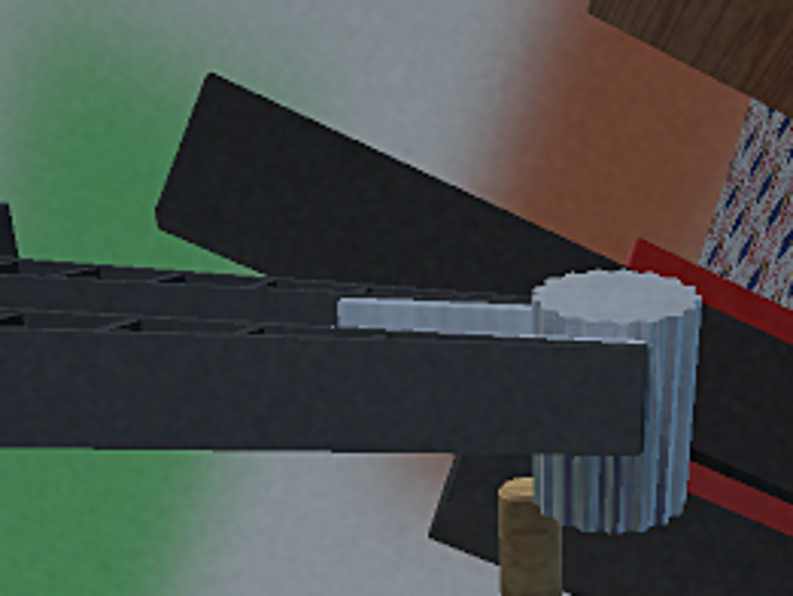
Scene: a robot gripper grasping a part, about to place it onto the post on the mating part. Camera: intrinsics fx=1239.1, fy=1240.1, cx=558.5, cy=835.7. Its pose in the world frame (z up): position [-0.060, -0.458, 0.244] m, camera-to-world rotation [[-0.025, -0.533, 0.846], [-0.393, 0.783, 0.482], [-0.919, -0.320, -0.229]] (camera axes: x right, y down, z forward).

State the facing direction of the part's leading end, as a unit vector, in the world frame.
[0.15, 0.91, -0.38]

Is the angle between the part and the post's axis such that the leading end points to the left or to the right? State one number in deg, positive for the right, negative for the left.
0

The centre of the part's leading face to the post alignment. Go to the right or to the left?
left

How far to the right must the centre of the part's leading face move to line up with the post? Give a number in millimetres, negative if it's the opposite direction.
-9.3

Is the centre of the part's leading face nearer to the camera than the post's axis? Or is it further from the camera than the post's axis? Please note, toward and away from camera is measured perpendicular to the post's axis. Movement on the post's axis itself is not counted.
nearer

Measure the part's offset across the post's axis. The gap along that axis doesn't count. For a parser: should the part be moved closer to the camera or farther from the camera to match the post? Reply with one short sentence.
It should be moved farther from the camera.

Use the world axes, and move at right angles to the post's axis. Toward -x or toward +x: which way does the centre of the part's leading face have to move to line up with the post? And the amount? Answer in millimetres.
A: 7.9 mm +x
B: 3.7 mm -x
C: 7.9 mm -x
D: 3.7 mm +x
A

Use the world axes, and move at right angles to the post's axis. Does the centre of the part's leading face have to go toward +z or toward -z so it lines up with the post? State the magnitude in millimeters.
8.4 mm +z

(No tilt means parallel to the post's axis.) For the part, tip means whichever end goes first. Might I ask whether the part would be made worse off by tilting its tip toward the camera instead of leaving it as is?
No

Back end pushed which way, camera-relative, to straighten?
Away from the camera.

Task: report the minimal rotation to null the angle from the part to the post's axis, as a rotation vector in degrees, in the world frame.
[0, 3, 6]
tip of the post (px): x=530, y=486
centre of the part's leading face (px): x=609, y=498
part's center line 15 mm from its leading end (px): x=613, y=367
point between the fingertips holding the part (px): x=662, y=377
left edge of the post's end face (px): x=502, y=486
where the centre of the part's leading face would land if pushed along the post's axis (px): x=608, y=508
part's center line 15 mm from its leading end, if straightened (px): x=612, y=362
